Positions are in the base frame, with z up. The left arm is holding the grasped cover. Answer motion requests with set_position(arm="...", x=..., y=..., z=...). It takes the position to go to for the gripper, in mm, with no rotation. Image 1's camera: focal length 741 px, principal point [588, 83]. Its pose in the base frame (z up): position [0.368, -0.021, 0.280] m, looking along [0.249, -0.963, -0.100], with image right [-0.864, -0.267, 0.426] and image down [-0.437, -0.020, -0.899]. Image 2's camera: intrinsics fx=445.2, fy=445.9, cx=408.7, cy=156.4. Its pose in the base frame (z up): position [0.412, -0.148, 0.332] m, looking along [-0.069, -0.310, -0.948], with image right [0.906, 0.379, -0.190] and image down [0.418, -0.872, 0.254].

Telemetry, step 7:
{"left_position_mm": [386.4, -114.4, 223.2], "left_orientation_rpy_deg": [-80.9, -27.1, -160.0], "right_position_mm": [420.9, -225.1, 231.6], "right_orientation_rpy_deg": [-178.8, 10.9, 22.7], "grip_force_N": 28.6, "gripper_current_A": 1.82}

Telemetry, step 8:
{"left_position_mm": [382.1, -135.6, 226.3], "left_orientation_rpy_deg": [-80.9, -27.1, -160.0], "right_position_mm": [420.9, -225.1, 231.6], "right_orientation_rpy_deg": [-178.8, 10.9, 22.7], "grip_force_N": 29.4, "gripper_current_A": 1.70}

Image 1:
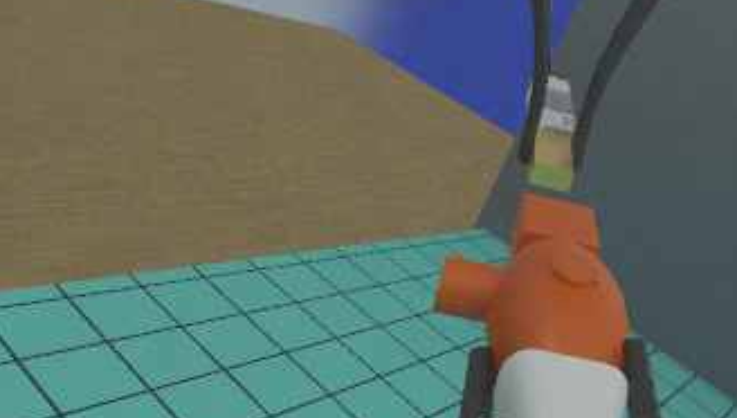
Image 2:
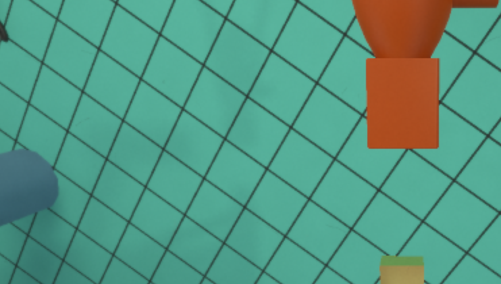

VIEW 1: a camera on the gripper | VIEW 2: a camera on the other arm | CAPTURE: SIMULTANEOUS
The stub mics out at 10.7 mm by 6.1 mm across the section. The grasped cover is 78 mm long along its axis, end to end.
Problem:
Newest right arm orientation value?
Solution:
[-178.8, 10.9, 22.7]

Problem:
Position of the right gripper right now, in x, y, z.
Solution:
[420.9, -225.1, 231.6]

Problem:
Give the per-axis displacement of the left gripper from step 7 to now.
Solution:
[-4.3, -21.2, 3.1]
